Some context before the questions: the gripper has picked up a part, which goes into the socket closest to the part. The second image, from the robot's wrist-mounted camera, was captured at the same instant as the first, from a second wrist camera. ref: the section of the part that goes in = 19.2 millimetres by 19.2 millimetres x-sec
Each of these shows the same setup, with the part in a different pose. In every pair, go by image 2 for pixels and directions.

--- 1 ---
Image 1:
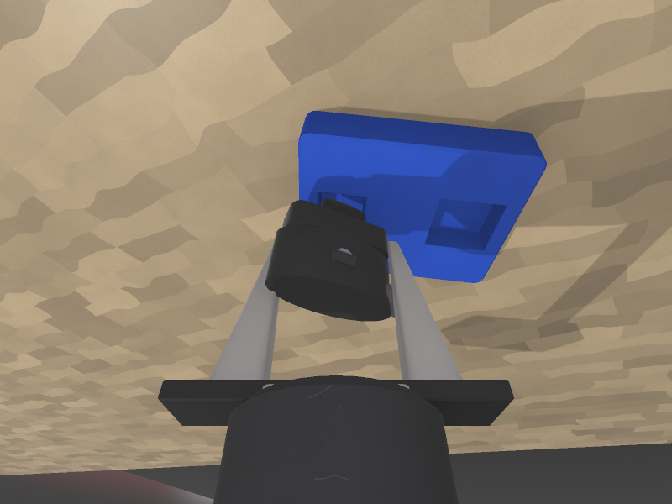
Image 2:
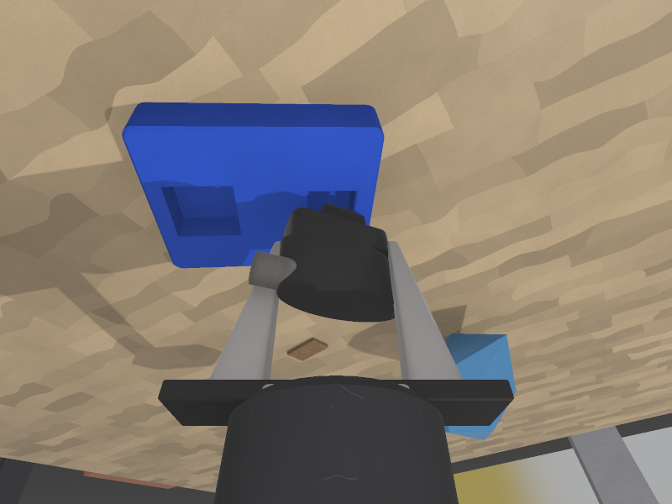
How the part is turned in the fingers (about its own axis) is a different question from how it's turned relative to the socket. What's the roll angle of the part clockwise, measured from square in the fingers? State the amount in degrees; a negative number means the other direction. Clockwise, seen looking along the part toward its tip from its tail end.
+23.2
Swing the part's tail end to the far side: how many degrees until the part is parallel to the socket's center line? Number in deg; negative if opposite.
+0.5

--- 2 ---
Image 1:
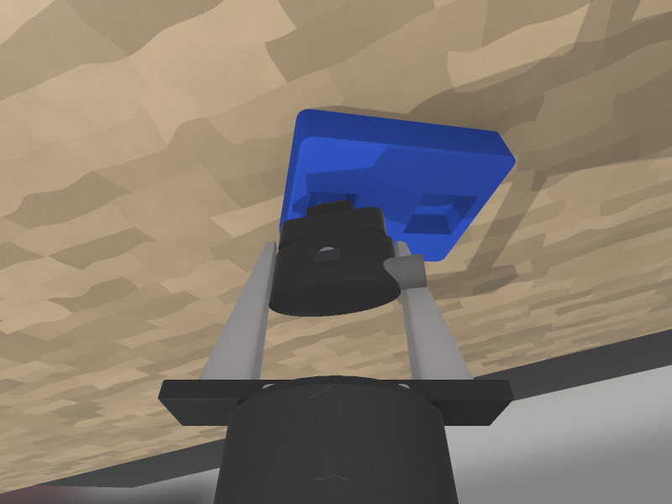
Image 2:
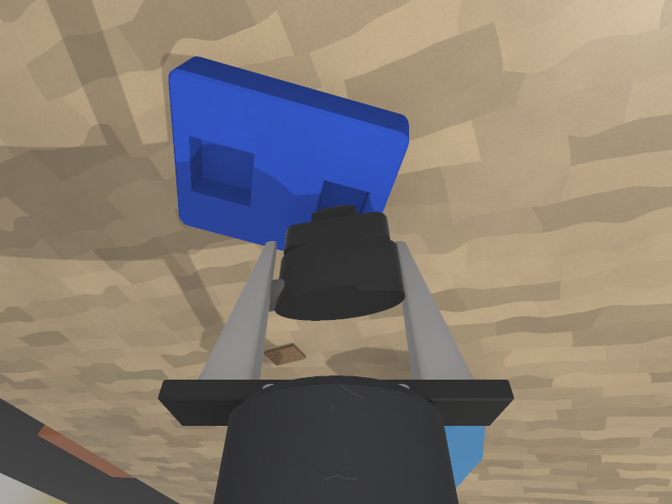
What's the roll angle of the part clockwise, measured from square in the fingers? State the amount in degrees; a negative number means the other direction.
-12.3
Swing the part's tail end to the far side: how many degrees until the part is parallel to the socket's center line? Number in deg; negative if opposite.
-4.7

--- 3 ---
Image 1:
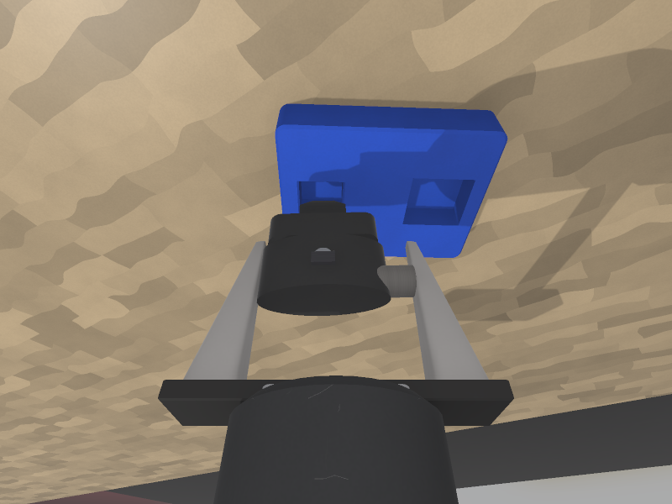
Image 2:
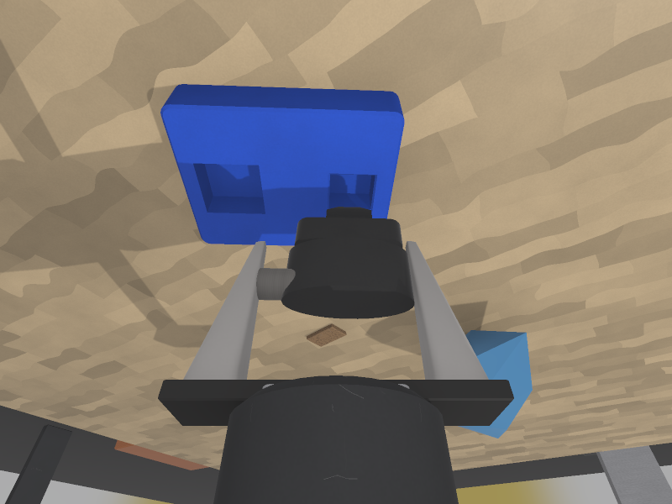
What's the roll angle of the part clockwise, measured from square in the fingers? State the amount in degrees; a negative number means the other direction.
0.0
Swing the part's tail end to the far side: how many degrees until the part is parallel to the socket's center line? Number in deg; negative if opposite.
+1.5

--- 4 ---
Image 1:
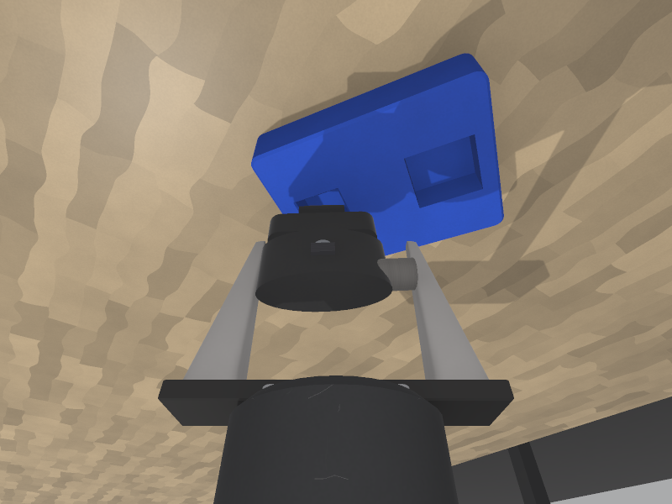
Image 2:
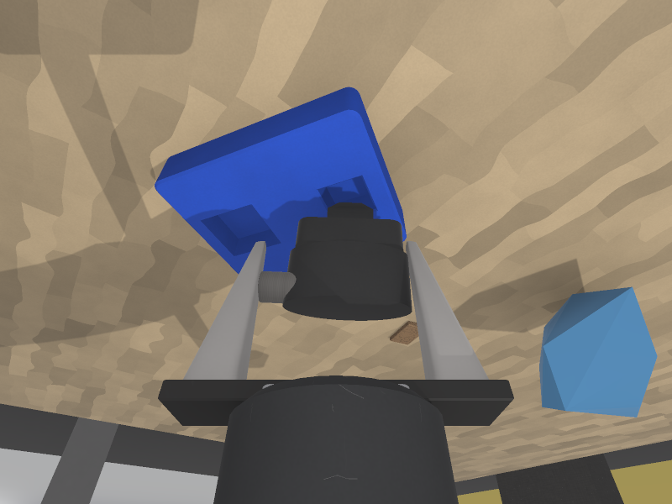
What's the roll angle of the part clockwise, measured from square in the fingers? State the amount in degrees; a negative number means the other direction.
-0.2
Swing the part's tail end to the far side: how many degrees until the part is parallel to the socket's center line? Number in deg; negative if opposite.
-5.9

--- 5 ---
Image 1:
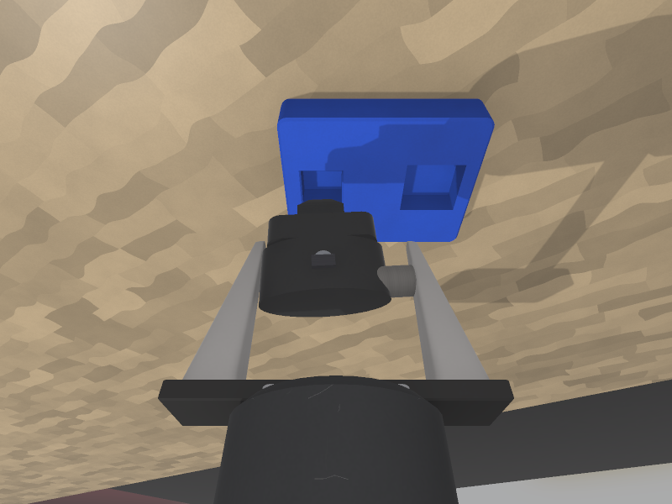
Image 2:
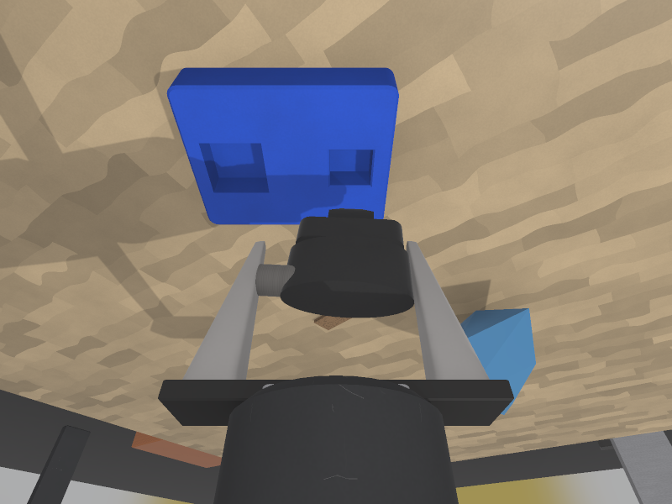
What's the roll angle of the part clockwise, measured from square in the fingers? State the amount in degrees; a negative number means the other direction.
+0.2
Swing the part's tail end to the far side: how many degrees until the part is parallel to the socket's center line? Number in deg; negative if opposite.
+4.9
